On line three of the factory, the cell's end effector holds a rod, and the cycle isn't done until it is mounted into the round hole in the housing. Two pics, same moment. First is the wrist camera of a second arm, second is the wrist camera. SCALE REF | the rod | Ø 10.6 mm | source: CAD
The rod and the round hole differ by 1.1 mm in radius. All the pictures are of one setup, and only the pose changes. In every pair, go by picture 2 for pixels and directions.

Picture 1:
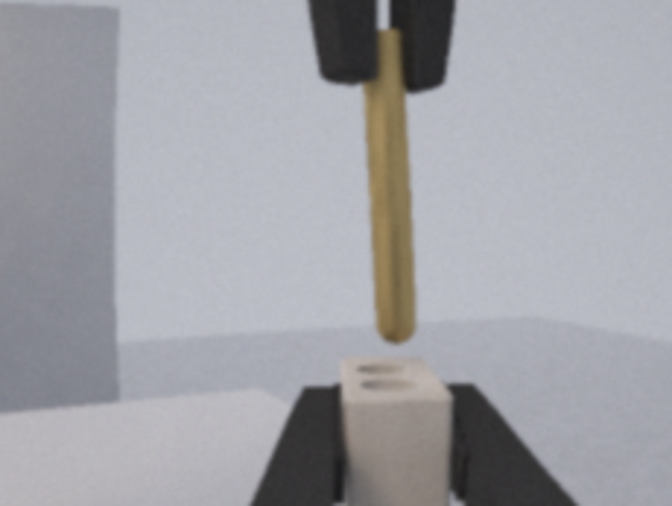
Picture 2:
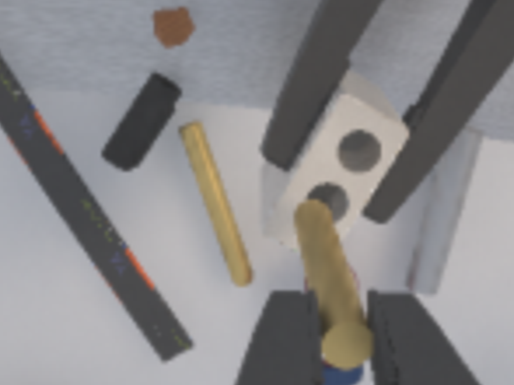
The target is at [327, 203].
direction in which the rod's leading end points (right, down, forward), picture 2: [-0.08, -0.41, 0.91]

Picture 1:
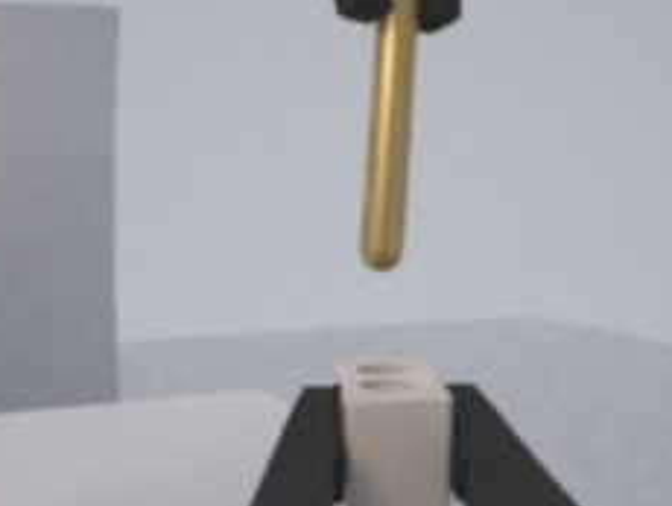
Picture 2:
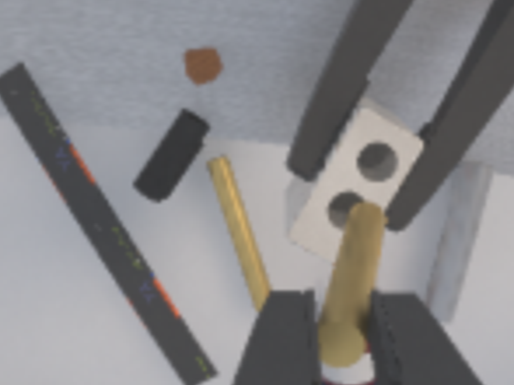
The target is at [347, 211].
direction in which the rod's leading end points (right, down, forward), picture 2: [0.15, -0.40, 0.90]

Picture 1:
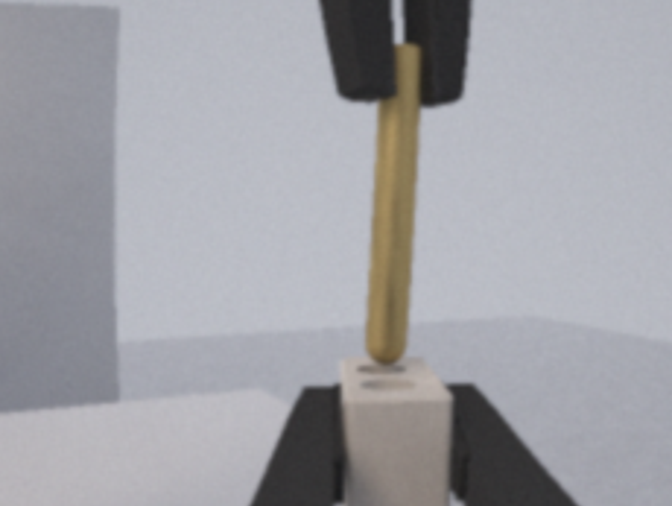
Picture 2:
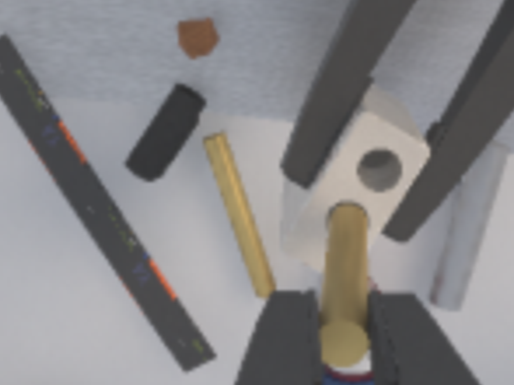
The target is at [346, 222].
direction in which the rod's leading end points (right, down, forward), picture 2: [0.07, -0.39, 0.92]

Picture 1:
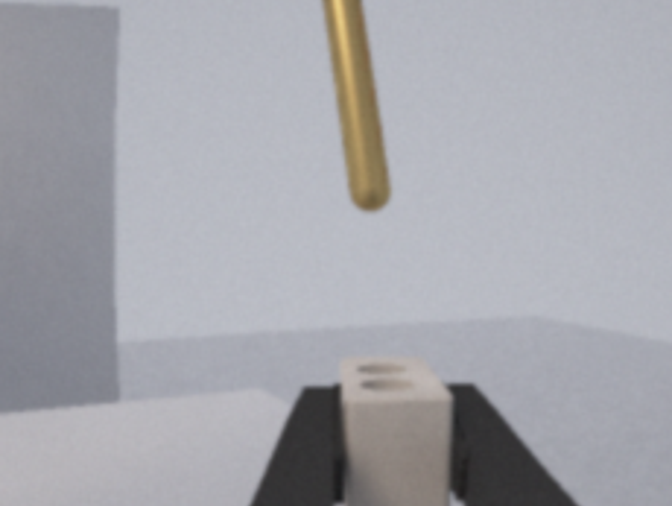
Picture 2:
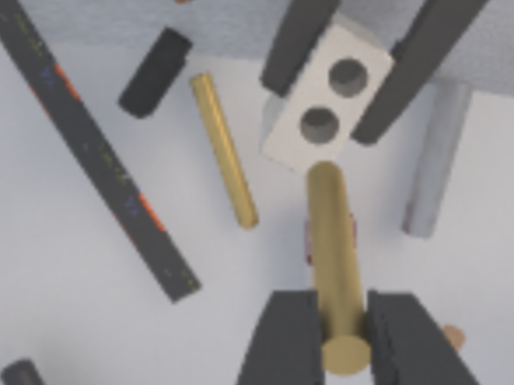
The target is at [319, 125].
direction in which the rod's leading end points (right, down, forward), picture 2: [-0.03, -0.58, 0.81]
